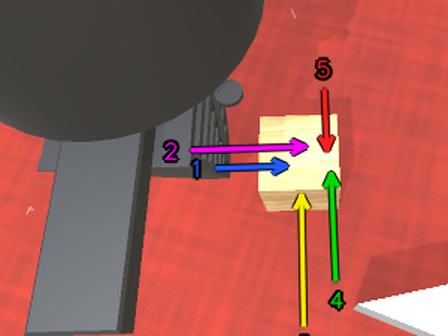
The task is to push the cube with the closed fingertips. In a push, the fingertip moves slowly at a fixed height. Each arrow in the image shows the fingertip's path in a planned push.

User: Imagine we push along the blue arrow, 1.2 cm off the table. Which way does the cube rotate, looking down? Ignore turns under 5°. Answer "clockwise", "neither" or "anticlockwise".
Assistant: neither
